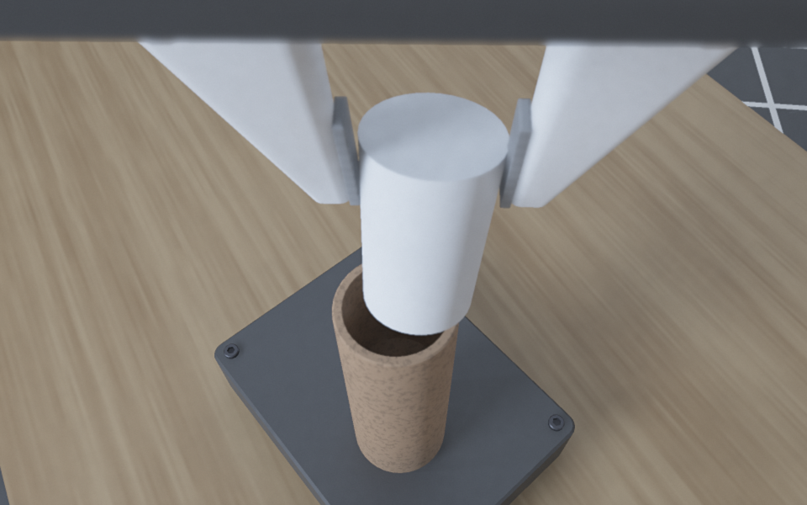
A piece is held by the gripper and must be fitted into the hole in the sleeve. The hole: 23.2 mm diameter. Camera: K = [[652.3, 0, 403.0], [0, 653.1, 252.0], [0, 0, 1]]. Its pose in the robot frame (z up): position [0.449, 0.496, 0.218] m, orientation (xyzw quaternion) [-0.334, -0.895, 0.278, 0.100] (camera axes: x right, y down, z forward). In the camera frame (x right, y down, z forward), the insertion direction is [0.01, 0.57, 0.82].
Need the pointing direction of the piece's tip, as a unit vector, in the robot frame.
[0.16, 0.10, -0.98]
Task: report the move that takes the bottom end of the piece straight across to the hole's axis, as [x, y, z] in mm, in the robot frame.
[1.7, -4.9, 0.0]
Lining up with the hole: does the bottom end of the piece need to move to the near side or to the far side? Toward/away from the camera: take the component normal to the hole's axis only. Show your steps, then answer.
Tip at (417, 291), hole at (396, 306)
Gap along the axis ≈ 10.7 mm
Pushed straight in, it lands at (417, 317)
Its miss has a component of 11.1 px to the near side
Scale that way ≈ 4.16 px/mm
Offset = 11.1 / 4.16 = 2.7 mm
Answer: far side
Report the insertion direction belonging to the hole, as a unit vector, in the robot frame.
[0.00, 0.00, -1.00]
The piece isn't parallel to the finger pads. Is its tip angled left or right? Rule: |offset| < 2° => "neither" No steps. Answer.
left
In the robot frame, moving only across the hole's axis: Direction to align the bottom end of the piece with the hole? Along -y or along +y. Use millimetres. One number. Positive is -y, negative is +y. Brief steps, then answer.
Move right ≈ -4.5 mm, along [-0.76, 0.65, 0.00]
Move to the far side ≈ 2.7 mm, along [-0.65, -0.76, 0.00]
y: -4.5 × 0.65 + 2.7 × -0.76 = -5.0 mm
Answer: 5.0
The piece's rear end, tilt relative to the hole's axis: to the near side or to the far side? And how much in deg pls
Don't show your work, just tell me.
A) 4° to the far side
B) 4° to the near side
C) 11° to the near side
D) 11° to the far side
D
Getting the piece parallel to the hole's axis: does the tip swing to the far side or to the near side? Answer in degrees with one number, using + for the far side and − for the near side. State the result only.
11
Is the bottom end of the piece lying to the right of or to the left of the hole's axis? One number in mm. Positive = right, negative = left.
4.5
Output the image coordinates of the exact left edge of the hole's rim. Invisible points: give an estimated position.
(341, 307)
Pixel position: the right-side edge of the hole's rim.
(450, 306)
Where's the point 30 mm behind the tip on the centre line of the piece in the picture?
(430, 170)
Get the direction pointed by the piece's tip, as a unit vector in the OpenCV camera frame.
[-0.05, 0.71, 0.71]
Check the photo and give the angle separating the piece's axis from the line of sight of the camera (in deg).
42°
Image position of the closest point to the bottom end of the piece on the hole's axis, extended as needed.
(395, 280)
